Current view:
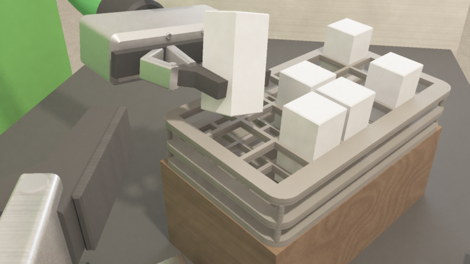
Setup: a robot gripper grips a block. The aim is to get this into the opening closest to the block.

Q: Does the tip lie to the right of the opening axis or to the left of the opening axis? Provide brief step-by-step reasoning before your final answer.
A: Tip at (231,111), opening at (239,137)
Gap along the axis ≈ 18.1 mm
Pushed straight in, it lands at (230,131)
Its miss has a component of 9.5 px left
Scale that way ≈ 1.35 px/mm
Offset = 9.5 / 1.35 = 7.0 mm
Answer: Left
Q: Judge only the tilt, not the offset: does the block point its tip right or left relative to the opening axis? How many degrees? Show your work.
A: Tip at (231,111)
50 mm back along its center line: (235,40)
If it were straight, that would be at (234,47)
The difference has a component of 0.4 px right
At about 1.47 px/mm, that's 0.4 / 1.47 = 0.3 mm
Its rear end leans asin(0.3 / 50) = 0° that way
Answer: 0°
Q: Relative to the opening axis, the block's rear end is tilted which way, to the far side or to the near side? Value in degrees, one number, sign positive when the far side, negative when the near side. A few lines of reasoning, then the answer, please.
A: If it were straight, the block would be seen about 58° from end-on
It's seen about 79° from end-on
Its rear end leans 79 - 58 = 21° to the far side, so its tip points to the near side
Answer: 21
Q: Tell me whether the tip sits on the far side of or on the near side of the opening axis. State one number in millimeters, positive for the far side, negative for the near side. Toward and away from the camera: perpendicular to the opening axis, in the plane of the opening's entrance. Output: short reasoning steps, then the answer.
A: Tip at (231,111), opening at (239,137)
Gap along the axis ≈ 18.1 mm
Pushed straight in, it lands at (230,131)
Its miss has a component of 5.8 px to the far side
Scale that way ≈ 0.78 px/mm
Offset = 5.8 / 0.78 = 7.4 mm
Answer: 7.4
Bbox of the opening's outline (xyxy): [208, 120, 271, 157]
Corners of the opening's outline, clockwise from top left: (208,136), (240,120), (271,139), (239,157)
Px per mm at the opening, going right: 1.4
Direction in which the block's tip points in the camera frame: [-0.06, 0.97, 0.23]
